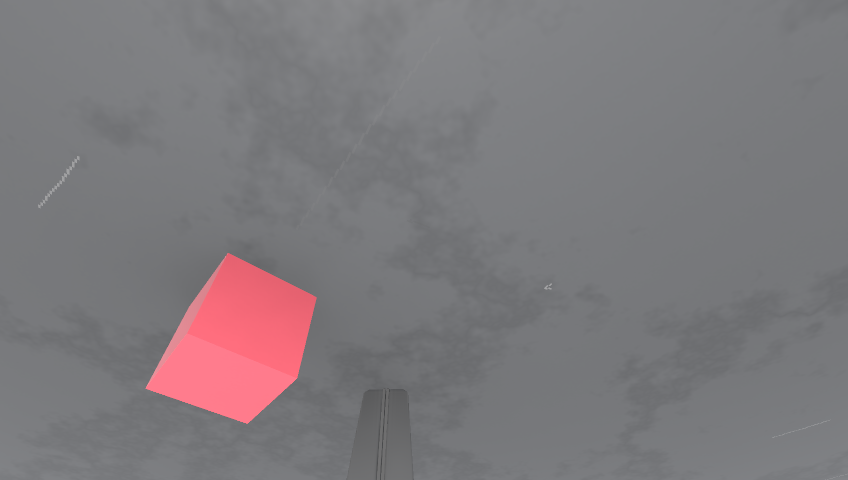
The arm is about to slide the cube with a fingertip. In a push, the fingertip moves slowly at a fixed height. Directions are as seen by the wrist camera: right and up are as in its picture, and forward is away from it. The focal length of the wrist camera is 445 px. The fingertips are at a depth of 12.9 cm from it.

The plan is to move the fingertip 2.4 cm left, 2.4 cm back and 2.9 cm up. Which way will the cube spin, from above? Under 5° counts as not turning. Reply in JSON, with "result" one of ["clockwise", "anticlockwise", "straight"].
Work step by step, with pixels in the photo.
The push goes from [386, 394] to [273, 304].
In the photo, it goes mostly left.
The center of mass is at [237, 339]. Projected to the push's height, it's at [246, 316].
The push's line passes above the center of mass.
Pushing left, above the center of mass, turns it counterclockwise.
Answer: {"result": "anticlockwise"}

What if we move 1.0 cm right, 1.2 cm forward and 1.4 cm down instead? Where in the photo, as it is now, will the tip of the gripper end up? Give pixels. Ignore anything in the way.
[421, 425]

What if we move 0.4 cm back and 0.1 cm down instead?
[385, 401]
